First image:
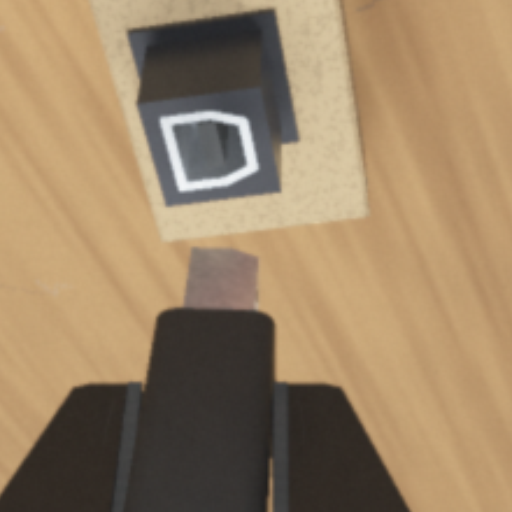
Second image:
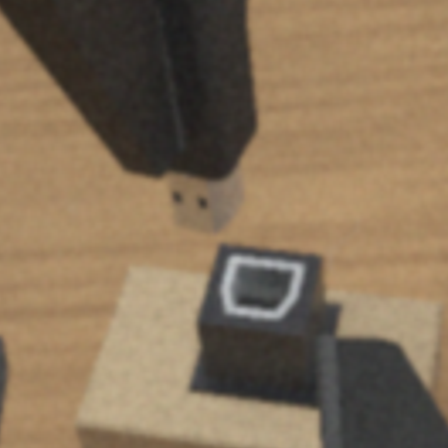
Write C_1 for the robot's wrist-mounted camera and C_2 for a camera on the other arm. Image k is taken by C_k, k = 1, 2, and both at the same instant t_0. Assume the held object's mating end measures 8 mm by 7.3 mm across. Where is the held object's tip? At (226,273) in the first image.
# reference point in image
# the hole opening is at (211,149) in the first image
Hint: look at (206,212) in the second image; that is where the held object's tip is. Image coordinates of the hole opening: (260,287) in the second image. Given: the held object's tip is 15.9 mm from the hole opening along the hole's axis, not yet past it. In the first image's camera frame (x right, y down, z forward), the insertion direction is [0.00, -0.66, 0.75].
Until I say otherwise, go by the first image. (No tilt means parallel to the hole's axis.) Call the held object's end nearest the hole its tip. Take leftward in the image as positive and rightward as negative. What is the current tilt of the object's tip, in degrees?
-2.1°
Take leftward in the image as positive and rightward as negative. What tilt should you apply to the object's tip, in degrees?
2.1°
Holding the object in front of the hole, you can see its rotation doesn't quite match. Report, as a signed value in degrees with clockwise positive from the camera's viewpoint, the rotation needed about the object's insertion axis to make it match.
-9.4 degrees
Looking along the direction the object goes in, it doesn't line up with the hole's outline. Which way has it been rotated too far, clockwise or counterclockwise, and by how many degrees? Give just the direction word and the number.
clockwise 9.4
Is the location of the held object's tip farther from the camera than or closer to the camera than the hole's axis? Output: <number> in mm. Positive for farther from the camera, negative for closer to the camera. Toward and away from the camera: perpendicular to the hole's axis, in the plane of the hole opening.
+5.2
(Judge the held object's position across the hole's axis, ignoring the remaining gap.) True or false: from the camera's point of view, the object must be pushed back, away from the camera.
False
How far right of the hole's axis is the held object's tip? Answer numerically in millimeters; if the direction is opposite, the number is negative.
+2.7
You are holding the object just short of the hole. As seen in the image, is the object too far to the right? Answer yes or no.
Yes
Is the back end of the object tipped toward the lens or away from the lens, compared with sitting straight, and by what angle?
Away from the lens, 1.5°
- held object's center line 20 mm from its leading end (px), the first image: (211,411)
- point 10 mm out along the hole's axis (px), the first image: (206,201)
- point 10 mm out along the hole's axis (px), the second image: (254,240)
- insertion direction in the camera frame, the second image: [0.08, 0.67, 0.74]
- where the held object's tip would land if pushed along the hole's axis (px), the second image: (217,290)
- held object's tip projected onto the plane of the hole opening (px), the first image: (231,186)
